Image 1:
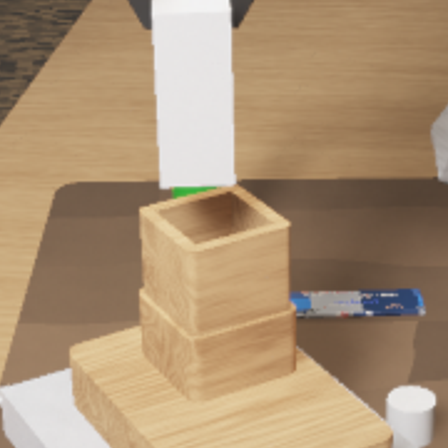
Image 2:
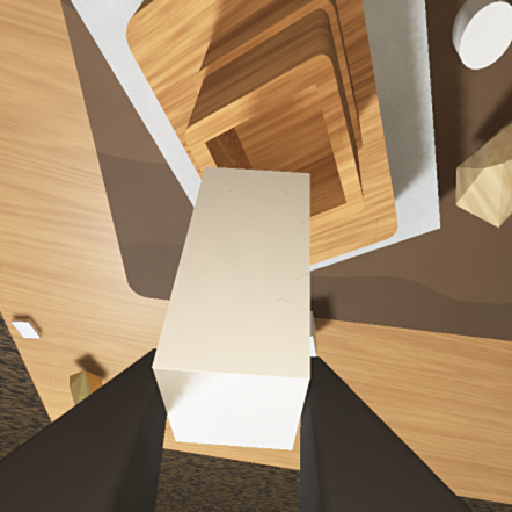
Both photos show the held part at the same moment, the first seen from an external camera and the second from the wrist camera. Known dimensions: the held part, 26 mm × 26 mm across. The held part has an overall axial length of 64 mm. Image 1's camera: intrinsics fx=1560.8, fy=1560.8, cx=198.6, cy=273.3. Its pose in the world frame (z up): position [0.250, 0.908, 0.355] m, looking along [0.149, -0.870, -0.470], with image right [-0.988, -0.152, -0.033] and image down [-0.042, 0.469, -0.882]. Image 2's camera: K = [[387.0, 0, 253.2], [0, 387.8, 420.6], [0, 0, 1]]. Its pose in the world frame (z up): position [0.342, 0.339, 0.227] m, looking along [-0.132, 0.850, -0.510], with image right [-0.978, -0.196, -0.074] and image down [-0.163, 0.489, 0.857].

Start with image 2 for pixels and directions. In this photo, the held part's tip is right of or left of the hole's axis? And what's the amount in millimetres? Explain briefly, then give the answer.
Tip at (255, 219), hole at (279, 174)
Gap along the axis ≈ 19.6 mm
Pushed straight in, it lands at (260, 181)
Its miss has a component of 18.1 px left
Scale that way ≈ 3.33 px/mm
Offset = 18.1 / 3.33 = 5.4 mm
So: 5.4 mm left
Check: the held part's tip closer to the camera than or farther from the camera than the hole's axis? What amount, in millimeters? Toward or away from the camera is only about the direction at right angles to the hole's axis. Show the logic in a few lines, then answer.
Image 2: tip at (255, 219), hole at (279, 174)
Image 1: tip at (197, 171), hole at (213, 217)
Let g be the gap along the axis, d the offset away from image 2's camera, and s the offset to the right in image 2
s ≈ -5.4 mm
In image 2 it looks 10.9 mm out along the axis: 0.45 g + 0.89 d + 0.04 s = 10.9
In image 1 it looks 16.6 mm out along the axis: 0.9 g - 0.44 d - 0.01 s = 16.6
Solving: g = 19.6 mm, d = 2.6 mm
So: 2.6 mm farther
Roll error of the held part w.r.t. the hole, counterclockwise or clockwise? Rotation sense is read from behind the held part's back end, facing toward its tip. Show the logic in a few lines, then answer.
Across its tip, its midline runs from (209, 216) to (302, 223)
Matched to the hole, that would run from (215, 236) to (300, 201)
So it's rolled about 27° clockwise
So: clockwise
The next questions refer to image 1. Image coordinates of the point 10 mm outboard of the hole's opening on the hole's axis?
(213, 192)
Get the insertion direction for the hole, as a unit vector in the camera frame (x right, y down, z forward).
[0.03, 0.88, 0.47]
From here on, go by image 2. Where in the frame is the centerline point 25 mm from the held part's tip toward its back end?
(248, 280)
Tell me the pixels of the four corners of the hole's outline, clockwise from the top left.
(204, 142), (315, 83), (346, 203), (253, 239)
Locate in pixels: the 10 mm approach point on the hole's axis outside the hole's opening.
(277, 193)
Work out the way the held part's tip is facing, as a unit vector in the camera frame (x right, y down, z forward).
[0.07, -0.86, 0.51]
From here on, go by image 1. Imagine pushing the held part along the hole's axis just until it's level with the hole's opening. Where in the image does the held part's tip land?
(198, 220)
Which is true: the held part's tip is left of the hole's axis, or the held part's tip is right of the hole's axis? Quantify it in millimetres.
5.5 mm left
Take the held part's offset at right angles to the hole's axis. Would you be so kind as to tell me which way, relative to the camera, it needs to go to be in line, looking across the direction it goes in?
Away from the camera
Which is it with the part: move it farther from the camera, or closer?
Move it farther from the camera, 2.4 mm.
